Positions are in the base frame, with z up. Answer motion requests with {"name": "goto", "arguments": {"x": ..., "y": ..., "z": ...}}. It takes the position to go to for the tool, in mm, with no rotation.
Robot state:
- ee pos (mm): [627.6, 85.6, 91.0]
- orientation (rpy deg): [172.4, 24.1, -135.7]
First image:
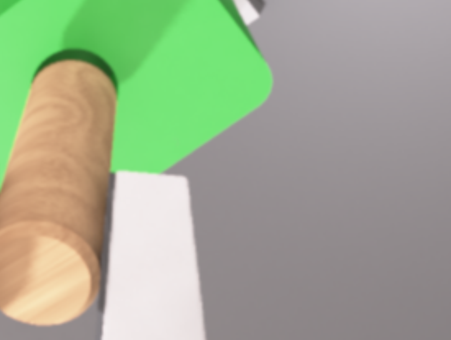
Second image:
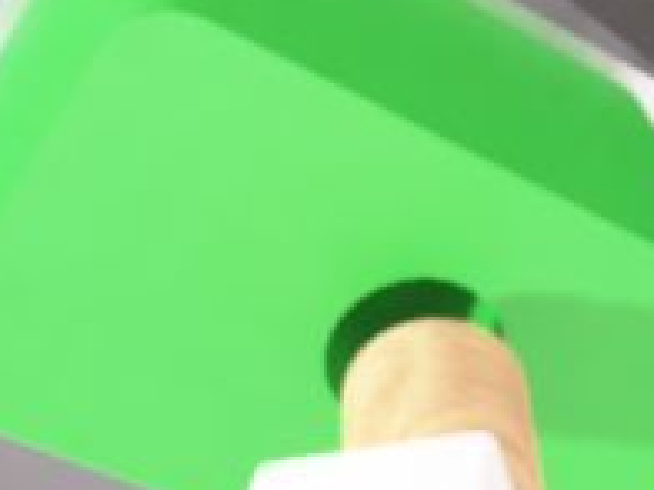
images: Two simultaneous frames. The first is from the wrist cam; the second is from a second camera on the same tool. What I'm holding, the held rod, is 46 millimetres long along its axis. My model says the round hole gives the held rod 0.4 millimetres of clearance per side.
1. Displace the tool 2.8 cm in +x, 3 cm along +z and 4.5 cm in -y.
{"name": "goto", "arguments": {"x": 655.6, "y": 40.6, "z": 121.0}}
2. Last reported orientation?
[172.4, 24.1, -135.7]
